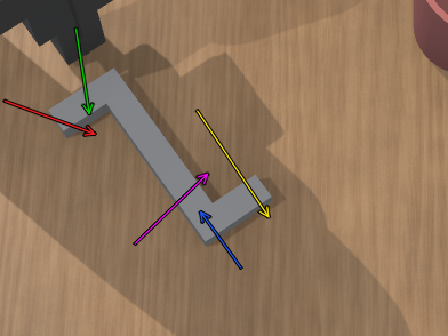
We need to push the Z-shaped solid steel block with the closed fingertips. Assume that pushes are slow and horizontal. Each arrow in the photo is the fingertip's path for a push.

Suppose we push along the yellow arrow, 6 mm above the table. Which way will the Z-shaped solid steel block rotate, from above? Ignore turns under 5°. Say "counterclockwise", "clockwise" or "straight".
clockwise
